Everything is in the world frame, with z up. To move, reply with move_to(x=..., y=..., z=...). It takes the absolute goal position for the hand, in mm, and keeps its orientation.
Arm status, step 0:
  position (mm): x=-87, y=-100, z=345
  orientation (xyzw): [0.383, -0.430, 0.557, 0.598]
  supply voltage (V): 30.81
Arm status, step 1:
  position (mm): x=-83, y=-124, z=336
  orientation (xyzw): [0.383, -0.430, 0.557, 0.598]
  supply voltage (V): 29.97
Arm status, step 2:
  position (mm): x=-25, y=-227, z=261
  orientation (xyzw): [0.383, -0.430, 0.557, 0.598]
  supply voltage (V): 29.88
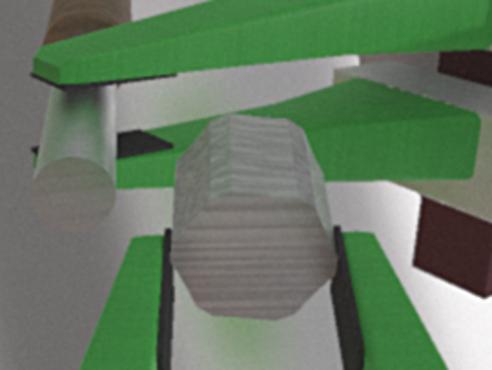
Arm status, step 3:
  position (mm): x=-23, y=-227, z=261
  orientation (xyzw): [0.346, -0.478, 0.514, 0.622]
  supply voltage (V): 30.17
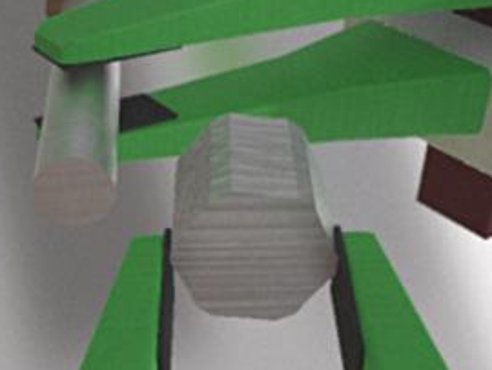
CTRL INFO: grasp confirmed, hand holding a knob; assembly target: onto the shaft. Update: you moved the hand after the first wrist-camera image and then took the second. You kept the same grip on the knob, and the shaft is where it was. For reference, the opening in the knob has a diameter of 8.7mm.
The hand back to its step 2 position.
move_to(x=-25, y=-227, z=261)
